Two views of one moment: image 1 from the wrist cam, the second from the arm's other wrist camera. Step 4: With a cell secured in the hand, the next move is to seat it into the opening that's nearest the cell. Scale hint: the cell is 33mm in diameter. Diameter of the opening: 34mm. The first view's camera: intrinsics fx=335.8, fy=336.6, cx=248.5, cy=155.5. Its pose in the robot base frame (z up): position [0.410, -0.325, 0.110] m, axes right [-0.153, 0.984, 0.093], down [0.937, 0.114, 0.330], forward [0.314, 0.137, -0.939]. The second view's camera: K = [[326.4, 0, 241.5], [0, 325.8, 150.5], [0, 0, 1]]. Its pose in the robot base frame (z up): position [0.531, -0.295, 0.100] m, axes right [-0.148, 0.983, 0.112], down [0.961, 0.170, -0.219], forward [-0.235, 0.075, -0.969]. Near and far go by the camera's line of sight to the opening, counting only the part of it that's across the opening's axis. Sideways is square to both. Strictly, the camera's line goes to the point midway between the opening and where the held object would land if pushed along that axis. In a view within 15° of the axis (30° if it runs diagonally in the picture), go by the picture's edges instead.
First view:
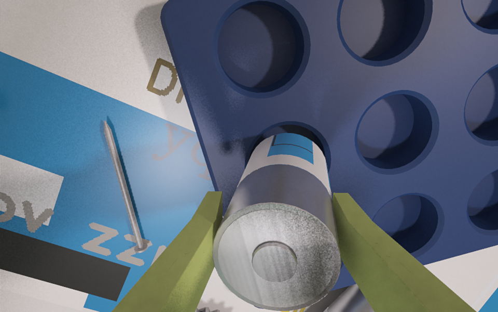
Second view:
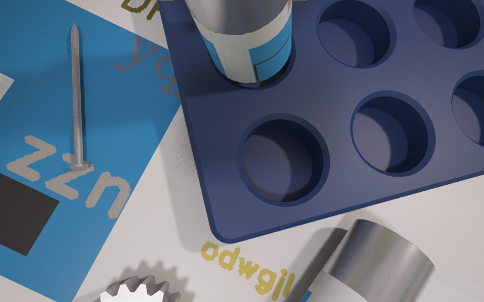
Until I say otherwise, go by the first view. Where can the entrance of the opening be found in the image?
(288, 163)

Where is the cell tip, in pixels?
(287, 170)

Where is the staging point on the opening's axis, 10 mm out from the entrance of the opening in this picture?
(293, 172)

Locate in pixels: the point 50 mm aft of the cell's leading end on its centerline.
(278, 236)

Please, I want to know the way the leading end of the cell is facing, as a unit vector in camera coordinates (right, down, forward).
[0.16, -0.34, 0.93]

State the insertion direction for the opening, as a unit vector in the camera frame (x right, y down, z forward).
[-0.09, -0.33, 0.94]

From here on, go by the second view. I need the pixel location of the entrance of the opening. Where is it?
(252, 48)

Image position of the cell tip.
(250, 45)

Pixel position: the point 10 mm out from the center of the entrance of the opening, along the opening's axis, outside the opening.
(255, 35)

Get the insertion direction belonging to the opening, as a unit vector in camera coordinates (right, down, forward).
[-0.11, 0.22, 0.97]

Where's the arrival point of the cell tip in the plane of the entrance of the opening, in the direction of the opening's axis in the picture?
(249, 51)

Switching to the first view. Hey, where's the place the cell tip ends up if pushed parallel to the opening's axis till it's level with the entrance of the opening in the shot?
(285, 166)

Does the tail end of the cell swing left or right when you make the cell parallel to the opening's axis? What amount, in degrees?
Right, 13°

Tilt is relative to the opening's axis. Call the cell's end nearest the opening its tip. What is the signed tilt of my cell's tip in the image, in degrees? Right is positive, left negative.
13°

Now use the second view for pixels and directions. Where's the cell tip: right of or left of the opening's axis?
Left

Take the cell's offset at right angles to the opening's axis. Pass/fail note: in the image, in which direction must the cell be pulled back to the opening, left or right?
Right
